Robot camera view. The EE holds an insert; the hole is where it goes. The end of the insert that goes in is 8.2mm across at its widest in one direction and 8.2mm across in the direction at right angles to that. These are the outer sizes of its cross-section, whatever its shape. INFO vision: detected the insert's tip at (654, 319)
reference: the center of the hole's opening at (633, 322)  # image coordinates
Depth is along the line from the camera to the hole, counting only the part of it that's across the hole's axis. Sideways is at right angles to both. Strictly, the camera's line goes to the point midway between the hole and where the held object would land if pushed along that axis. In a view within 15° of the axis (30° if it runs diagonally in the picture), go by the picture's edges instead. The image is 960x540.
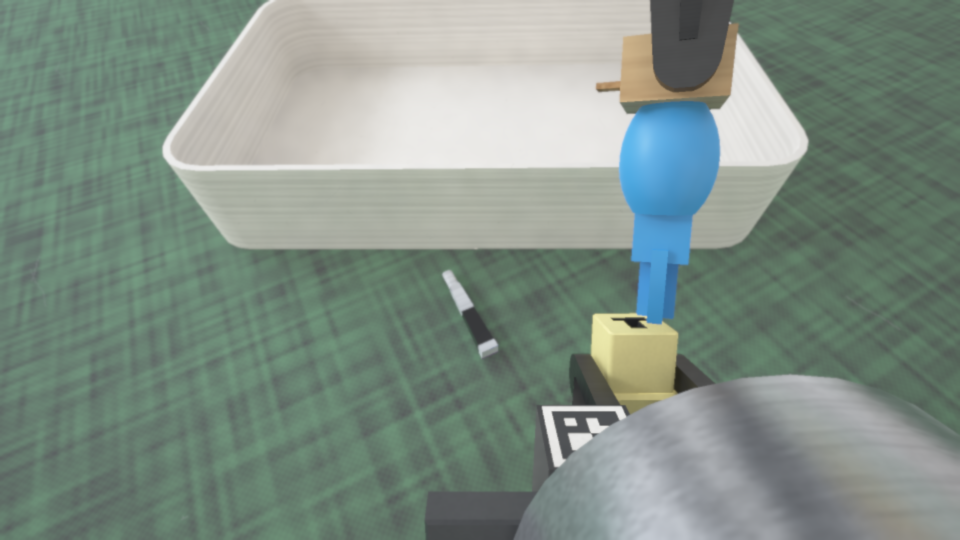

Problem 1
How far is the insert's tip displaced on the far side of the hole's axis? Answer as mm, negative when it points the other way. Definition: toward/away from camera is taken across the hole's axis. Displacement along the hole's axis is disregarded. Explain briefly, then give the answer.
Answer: Leading end at (654, 319), hole at (633, 322)
Gap along the axis ≈ 2.7 mm
Pushed straight in, it lands at (653, 330)
Its miss has a component of 5.3 px to the near side
Scale that way ≈ 1.22 px/mm
Offset = 5.3 / 1.22 = 4.3 mm
So: -4.3
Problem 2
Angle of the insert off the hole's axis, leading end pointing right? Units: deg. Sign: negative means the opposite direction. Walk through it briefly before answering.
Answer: Leading end at (654, 319)
30 mm back along its center line: (665, 188)
If it were straight, that would be at (664, 188)
The difference has a component of 0.9 px right
At about 4.92 px/mm, that's 0.9 / 4.92 = 0.2 mm
Its back end leans asin(0.2 / 30) = 0° that way
So: 0
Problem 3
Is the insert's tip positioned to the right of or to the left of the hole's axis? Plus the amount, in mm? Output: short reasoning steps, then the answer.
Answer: Leading end at (654, 319), hole at (633, 322)
Gap along the axis ≈ 2.7 mm
Pushed straight in, it lands at (653, 330)
Its miss has a component of 21.1 px right
Scale that way ≈ 4.45 px/mm
Offset = 21.1 / 4.45 = 4.7 mm
So: Right, 4.7 mm
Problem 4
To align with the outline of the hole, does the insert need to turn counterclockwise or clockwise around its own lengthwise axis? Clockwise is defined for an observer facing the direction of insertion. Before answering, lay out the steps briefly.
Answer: Across its leading end, its midline runs from (636, 317) to (672, 321)
Matched to the hole, that would run from (637, 319) to (671, 318)
So it's rolled about 23° clockwise
So: Counterclockwise
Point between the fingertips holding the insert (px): (681, 100)
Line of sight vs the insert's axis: 73°
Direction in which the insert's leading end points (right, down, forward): [0.00, 0.98, 0.20]
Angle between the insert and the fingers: 1°
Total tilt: 1°
